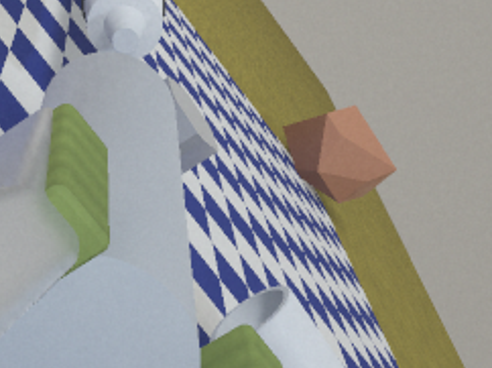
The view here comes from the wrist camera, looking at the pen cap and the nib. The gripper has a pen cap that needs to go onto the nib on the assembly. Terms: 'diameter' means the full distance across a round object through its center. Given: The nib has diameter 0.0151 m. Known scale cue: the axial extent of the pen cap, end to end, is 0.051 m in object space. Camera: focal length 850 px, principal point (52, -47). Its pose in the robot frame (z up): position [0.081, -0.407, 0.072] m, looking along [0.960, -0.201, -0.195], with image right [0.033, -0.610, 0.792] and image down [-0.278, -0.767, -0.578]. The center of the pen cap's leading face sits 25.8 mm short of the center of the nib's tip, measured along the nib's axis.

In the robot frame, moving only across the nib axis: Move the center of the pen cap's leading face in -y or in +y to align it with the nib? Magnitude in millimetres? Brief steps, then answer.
Move right ≈ 3.0 mm, along [-0.03, -0.57, 0.82]
Move away from the camera ≈ -1.7 mm, along [-0.04, -0.82, -0.57]
y: 3.0 × -0.57 + -1.7 × -0.82 = -0.3 mm
=> -y, 0.3 mm
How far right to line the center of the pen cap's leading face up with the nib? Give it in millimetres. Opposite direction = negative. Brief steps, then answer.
Leading end at (108, 114), nib at (125, 40)
Gap along the axis ≈ 25.8 mm
Pushed straight on, it lands at (108, 50)
Its miss has a component of 17.8 px left
Scale that way ≈ 5.89 px/mm
Offset = 17.8 / 5.89 = 3.0 mm
=> 3.0
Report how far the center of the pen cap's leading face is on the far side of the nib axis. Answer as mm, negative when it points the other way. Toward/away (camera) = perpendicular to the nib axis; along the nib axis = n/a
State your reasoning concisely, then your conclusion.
Leading end at (108, 114), nib at (125, 40)
Gap along the axis ≈ 25.8 mm
Pushed straight on, it lands at (108, 50)
Its miss has a component of 9.4 px away from the camera
Scale that way ≈ 5.55 px/mm
Offset = 9.4 / 5.55 = 1.7 mm
=> 1.7
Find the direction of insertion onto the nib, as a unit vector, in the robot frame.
[1.00, -0.05, 0.00]
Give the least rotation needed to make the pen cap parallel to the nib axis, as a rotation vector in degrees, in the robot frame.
[0, 0, 3]
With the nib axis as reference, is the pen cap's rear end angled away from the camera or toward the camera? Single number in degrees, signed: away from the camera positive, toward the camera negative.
-2
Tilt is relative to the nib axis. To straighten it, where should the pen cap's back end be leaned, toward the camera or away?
It should be leaned away from the camera.
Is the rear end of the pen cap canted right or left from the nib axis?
Left
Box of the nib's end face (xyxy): [112, 28, 138, 53]
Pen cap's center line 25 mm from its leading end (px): (99, 201)
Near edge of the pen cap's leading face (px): (106, 50)
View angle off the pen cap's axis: 23 degrees
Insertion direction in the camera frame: [0.06, -0.24, 0.97]
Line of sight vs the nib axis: 20 degrees
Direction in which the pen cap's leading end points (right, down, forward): [0.10, -0.20, 0.97]
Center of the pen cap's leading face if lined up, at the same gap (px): (129, 103)
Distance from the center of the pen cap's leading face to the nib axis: 3.5 mm
